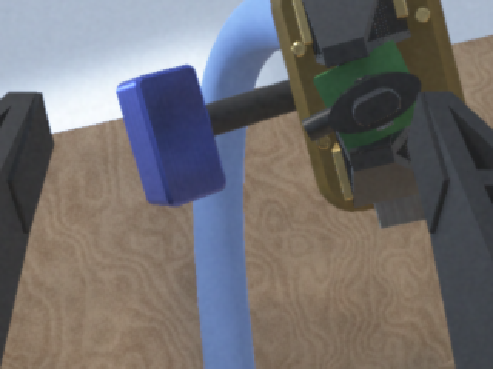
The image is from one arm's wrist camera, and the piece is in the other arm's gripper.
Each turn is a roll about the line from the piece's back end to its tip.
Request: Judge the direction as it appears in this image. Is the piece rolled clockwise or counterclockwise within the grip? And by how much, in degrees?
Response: Counterclockwise, 12 deg
